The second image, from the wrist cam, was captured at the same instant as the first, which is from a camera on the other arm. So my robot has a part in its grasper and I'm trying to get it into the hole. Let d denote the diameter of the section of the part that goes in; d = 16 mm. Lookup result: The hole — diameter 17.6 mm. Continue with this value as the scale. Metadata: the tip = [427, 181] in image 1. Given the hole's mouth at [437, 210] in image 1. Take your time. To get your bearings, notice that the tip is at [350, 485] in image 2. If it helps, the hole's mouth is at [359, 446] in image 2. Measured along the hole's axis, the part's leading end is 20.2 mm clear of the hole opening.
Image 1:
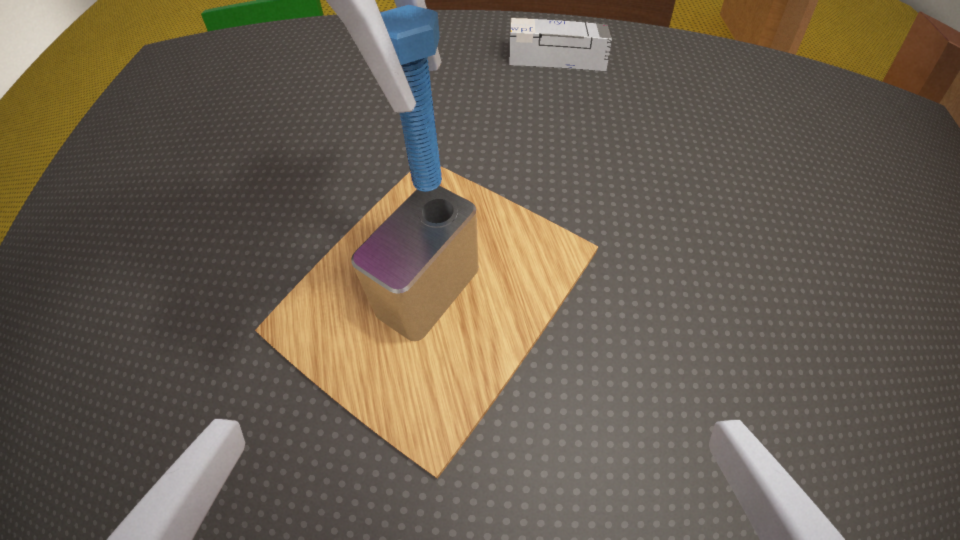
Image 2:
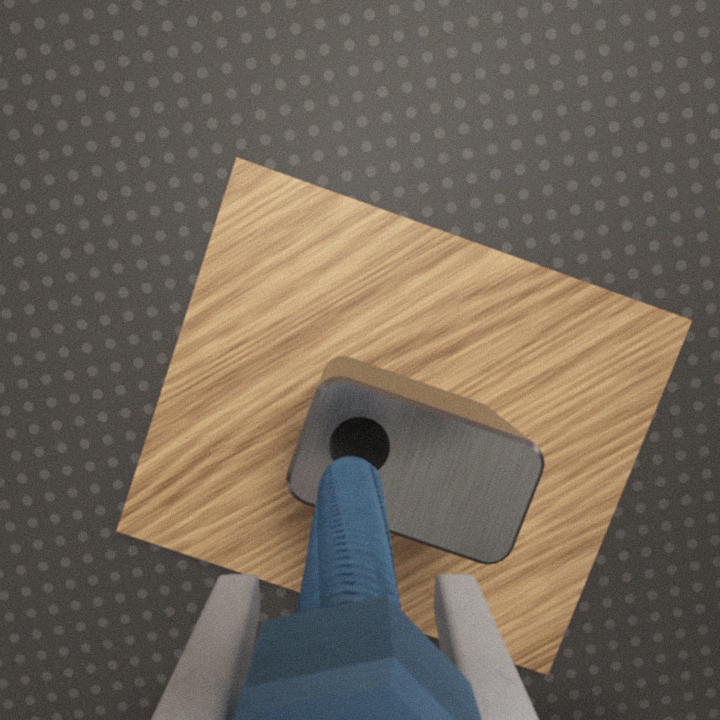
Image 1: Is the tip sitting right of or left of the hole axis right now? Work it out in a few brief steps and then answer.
Tip at [427, 181], hole at [437, 210]
Gap along the axis ≈ 20.2 mm
Pushed straight in, it lands at [431, 205]
Its miss has a component of 5.9 px left
Scale that way ≈ 1.8 px/mm
Offset = 5.9 / 1.8 = 3.3 mm
Answer: Left
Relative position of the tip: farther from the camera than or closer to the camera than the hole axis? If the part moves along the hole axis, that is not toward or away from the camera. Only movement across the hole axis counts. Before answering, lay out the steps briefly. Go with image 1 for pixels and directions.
Image 1: tip at [427, 181], hole at [437, 210]
Image 2: tip at [350, 485], hole at [359, 446]
Let g be the gap along the axis, d the offset away from image 1's camera, and s the offset to the right in image 1
s ≈ -3.3 mm
In image 1 it looks 16.3 mm out along the axis: 0.64 g + 0.77 d + 0.01 s = 16.3
In image 2 it looks -2.8 mm across the axis (right is positive): -0.92 d - 0.38 s = -2.8
Solving: g = 20.2 mm, d = 4.4 mm
Answer: Farther
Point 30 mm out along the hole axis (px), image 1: [432, 173]
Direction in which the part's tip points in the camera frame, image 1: [0.02, 0.53, 0.85]
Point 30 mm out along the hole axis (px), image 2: [361, 478]
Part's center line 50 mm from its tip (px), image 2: [349, 577]
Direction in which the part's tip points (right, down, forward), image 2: [0.00, -0.10, 0.99]
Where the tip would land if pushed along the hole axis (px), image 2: [350, 463]
